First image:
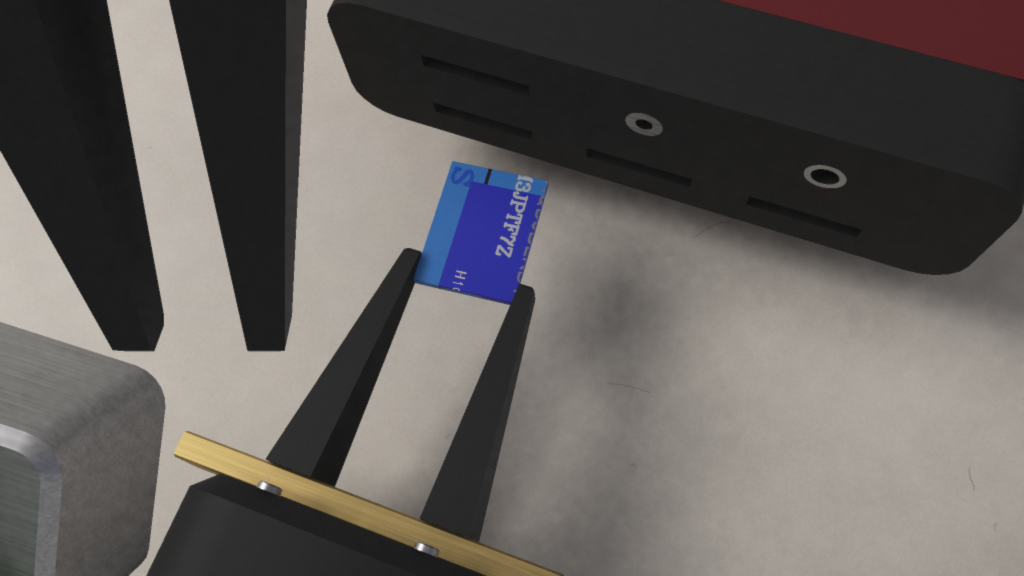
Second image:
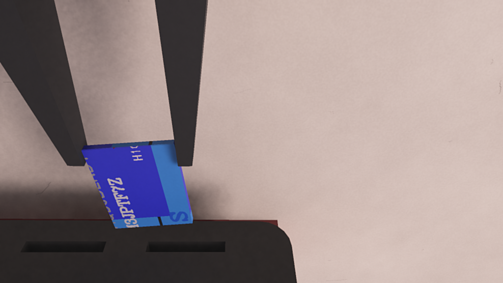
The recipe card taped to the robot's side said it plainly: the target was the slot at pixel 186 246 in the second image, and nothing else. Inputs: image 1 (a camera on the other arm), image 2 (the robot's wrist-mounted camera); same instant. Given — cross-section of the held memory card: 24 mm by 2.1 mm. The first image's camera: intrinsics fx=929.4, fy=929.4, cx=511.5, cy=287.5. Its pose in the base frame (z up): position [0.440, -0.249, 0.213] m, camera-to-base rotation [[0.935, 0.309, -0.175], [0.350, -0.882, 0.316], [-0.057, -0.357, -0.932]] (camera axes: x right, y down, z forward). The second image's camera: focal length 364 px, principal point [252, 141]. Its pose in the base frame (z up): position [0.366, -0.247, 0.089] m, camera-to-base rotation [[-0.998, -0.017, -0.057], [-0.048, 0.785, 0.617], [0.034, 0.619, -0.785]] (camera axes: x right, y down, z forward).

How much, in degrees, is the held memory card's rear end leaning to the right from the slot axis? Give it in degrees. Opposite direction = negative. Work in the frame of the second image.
-5
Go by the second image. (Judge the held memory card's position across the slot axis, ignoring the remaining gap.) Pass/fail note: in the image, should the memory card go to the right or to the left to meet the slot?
To the right
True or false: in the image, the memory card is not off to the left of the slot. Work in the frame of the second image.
False
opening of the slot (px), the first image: [482, 121]
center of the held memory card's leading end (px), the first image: [500, 172]
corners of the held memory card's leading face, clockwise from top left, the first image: [452, 160], [548, 180], [548, 184], [453, 164]
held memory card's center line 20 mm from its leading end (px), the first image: [477, 246]
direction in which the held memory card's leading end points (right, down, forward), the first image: [0.26, -0.91, 0.33]
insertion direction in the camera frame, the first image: [0.35, -0.88, 0.32]
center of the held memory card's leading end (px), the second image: [154, 223]
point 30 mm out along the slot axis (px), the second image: [179, 182]
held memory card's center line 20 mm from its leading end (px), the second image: [139, 177]
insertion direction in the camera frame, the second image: [-0.05, 0.79, 0.62]
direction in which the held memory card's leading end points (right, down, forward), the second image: [0.05, 0.78, 0.62]
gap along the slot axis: 11.8 mm
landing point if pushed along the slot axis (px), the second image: [158, 246]
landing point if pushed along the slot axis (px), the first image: [517, 132]
